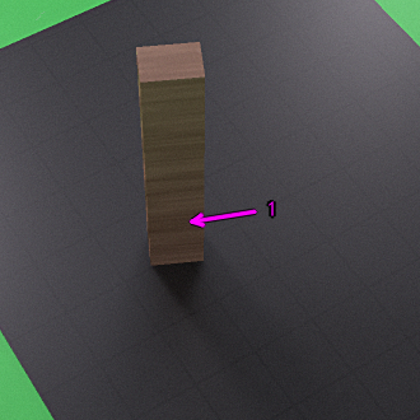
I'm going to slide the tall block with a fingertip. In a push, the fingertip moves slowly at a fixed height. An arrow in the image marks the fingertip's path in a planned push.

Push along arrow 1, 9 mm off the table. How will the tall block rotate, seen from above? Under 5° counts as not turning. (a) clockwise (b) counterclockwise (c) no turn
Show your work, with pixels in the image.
The push goes from [254, 211] to [192, 221].
In the image, it goes mostly left.
The center of mass is at [173, 163]. Projected to the push's height, it's at [175, 234].
The push's line passes above the center of mass.
Pushing left, above the center of mass, turns it counterclockwise.
Answer: b
